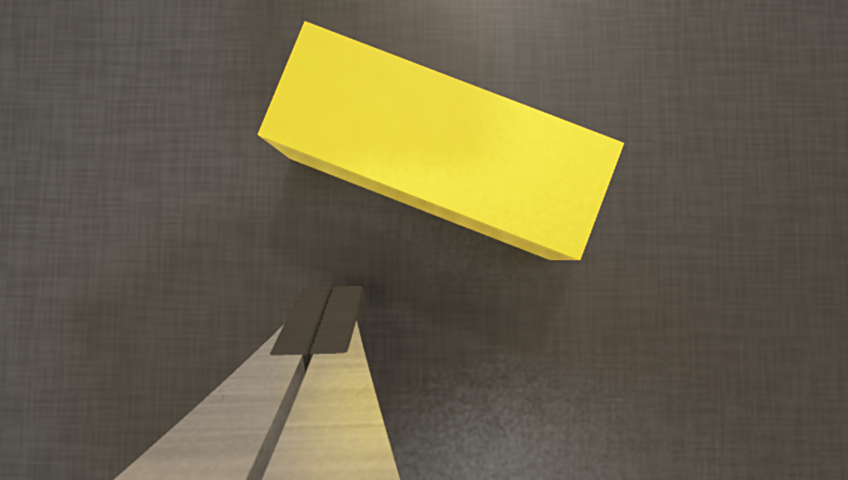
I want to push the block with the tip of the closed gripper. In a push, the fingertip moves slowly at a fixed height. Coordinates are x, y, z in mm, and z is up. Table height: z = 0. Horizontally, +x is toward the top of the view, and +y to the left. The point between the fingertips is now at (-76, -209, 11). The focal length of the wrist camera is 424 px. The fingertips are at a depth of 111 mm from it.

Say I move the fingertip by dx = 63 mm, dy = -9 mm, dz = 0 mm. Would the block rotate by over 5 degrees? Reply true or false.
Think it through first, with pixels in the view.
The push goes from (333, 297) to (367, 59).
In the view, it goes mostly up.
The center of mass is at (438, 151).
The push's line passes left of the center of mass.
Pushing up, left of the center of mass, turns it clockwise.
Answer: true
